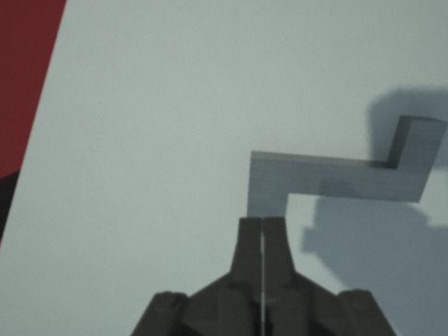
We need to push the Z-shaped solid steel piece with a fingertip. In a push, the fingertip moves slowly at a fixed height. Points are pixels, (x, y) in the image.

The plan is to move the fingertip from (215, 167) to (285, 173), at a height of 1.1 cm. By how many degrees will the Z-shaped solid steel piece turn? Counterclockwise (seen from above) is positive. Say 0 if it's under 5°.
0
